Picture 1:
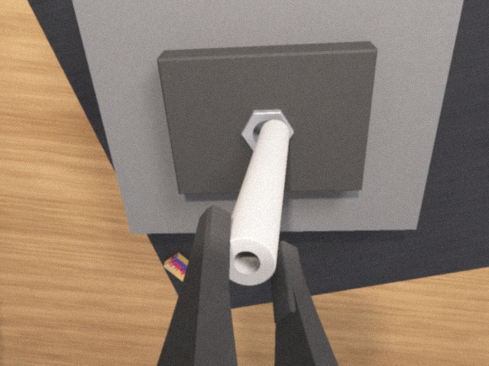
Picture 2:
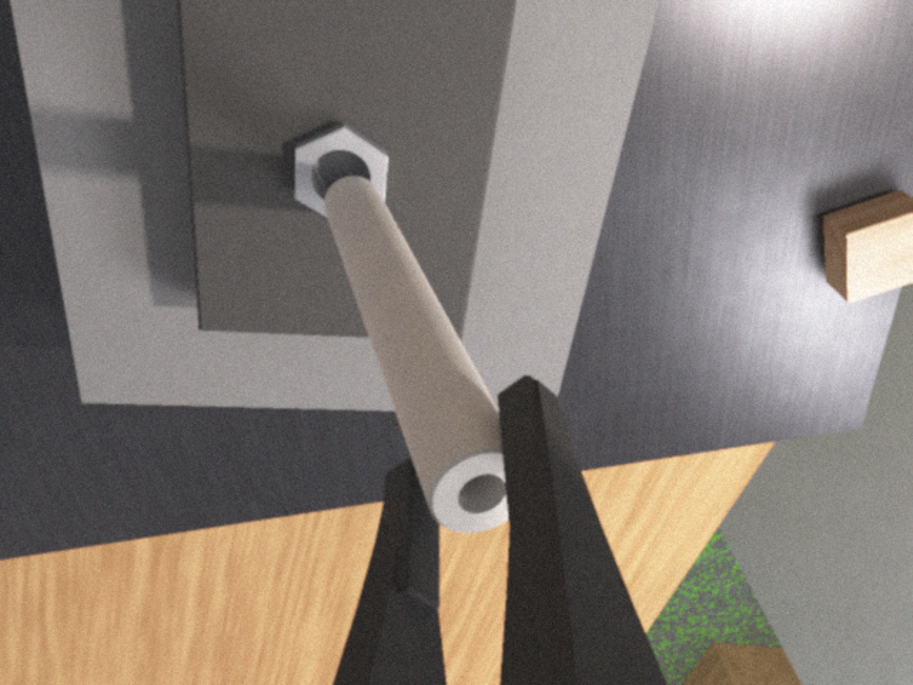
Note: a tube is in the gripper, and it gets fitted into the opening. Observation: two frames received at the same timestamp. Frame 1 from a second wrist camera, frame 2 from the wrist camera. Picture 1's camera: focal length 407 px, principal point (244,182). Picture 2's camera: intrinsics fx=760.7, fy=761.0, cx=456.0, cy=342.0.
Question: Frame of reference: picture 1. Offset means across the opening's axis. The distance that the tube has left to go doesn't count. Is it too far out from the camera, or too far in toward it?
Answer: Too far in toward the camera, 3 mm.

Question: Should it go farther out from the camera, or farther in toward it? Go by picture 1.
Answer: Farther out from the camera, 3 mm.

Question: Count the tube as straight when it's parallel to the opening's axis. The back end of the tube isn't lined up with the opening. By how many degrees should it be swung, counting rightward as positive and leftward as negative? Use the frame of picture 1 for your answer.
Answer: +4°

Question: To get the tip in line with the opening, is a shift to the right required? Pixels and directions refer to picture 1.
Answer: No

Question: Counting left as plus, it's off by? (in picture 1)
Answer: -4 mm

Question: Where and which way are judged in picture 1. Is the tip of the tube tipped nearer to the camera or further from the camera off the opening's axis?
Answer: Further

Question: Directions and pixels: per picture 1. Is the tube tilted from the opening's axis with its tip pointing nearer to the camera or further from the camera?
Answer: Further

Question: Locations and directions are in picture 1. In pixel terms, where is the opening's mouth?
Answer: (267,134)

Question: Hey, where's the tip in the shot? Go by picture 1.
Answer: (274,134)

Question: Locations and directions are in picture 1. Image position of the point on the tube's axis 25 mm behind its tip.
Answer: (271,149)

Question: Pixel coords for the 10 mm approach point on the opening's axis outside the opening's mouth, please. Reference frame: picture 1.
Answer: (267,142)

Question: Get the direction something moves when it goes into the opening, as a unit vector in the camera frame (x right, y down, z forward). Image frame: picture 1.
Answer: [0.04, -0.52, 0.85]

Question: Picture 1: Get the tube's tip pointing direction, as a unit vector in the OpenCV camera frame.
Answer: [0.13, -0.39, 0.91]

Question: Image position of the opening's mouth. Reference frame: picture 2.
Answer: (341,178)

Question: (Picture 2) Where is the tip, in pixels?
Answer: (352,203)

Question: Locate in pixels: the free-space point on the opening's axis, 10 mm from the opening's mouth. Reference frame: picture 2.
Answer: (340,193)

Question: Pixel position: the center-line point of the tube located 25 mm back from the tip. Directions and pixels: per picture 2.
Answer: (369,240)

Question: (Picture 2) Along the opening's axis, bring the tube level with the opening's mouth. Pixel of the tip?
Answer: (352,192)

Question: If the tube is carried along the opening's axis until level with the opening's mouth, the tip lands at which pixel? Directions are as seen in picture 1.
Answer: (274,128)
